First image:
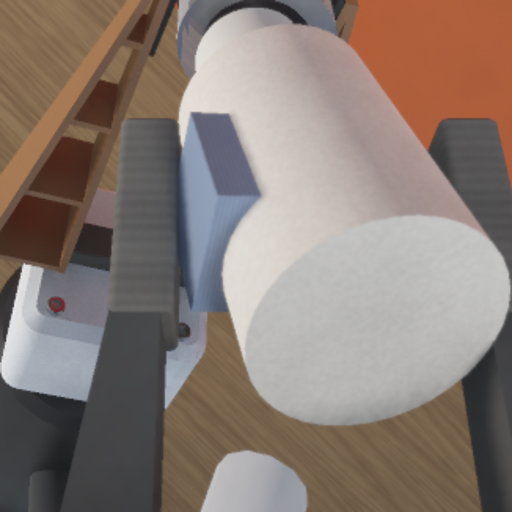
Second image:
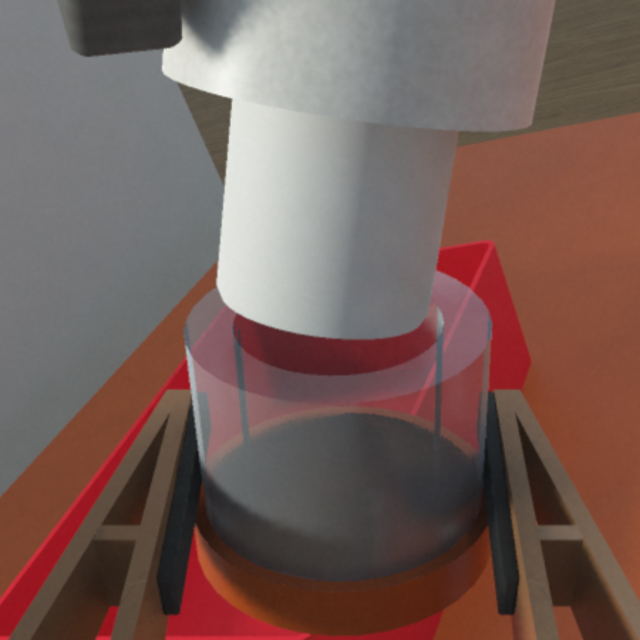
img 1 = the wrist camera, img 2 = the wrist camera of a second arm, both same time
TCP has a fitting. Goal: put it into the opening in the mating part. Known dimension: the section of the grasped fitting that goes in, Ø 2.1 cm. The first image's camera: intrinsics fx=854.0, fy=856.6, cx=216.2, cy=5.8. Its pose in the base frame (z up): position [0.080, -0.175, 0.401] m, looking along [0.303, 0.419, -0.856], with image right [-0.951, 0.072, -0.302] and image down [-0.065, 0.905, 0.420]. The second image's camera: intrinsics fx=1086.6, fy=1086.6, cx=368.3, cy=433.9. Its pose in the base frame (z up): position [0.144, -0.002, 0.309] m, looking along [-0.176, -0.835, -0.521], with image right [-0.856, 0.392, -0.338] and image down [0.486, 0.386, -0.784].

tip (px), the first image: (248, 55)
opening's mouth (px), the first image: (257, 45)
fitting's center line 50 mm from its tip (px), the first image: (333, 230)
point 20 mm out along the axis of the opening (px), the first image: (261, 113)
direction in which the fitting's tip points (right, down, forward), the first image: [-0.20, -0.43, 0.88]
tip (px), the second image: (322, 304)
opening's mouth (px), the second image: (338, 321)
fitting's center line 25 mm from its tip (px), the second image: (356, 37)
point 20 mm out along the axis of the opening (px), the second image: (331, 125)
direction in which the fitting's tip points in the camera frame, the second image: [-0.14, 0.91, 0.40]
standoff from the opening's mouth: 2 mm
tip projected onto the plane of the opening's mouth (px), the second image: (323, 326)
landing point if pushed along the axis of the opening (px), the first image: (248, 47)
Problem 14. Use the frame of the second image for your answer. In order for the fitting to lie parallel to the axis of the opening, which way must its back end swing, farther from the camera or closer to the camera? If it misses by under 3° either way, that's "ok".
closer
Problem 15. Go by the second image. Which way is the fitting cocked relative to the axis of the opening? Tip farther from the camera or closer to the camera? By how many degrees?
closer, 10°
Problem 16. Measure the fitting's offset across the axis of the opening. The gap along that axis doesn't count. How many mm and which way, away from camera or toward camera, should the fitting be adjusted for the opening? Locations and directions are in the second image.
1 mm away from the camera.
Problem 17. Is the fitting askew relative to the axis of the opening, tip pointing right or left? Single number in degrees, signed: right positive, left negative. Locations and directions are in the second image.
-9
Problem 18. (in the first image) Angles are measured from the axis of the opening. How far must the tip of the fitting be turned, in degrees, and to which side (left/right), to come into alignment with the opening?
12 degrees, right
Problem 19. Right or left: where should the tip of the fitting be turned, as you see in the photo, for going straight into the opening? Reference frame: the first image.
right
